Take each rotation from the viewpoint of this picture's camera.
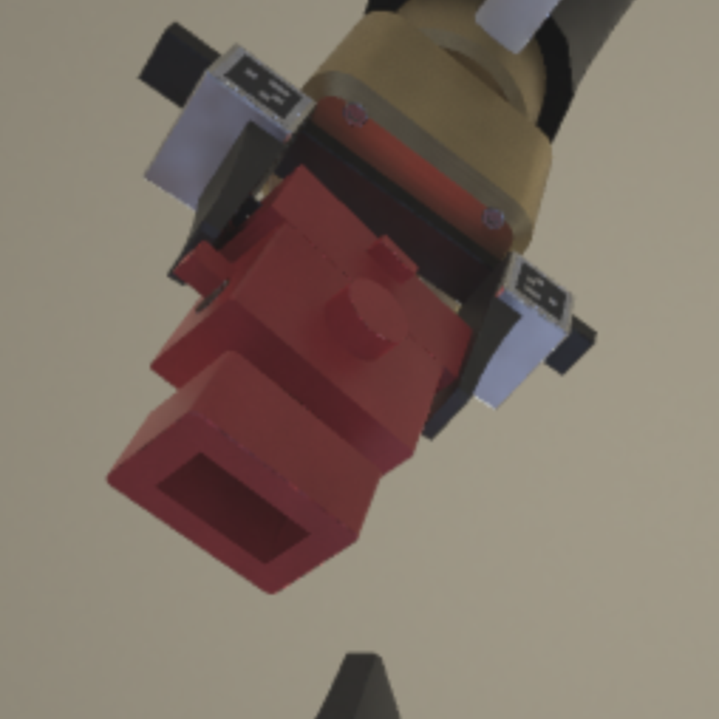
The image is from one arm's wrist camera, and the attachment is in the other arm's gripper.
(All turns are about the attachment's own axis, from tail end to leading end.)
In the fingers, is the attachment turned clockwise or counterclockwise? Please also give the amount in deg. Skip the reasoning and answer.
clockwise, 11 deg
